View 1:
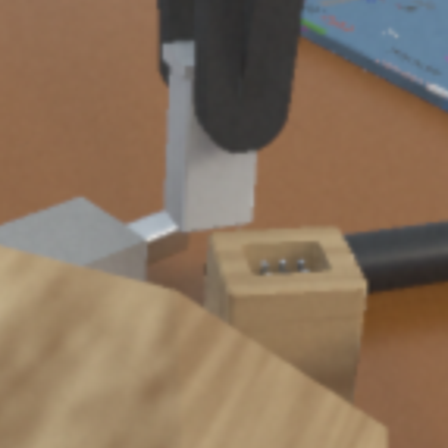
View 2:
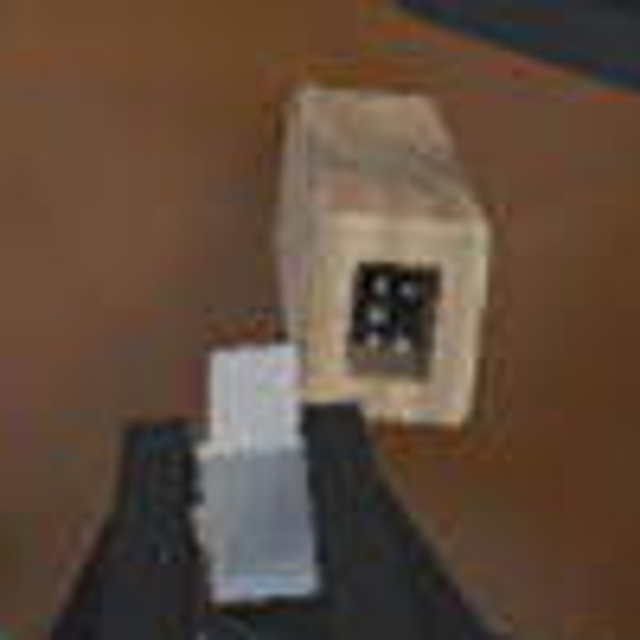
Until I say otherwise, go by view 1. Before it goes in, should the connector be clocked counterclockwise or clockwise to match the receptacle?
clockwise

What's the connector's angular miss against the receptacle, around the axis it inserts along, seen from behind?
11 degrees counterclockwise

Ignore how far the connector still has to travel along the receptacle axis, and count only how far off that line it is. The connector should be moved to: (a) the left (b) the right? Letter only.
b

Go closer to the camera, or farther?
Closer.

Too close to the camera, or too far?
Too far.

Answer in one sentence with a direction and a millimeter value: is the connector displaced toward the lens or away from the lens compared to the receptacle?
It is displaced 9 mm away from the lens.
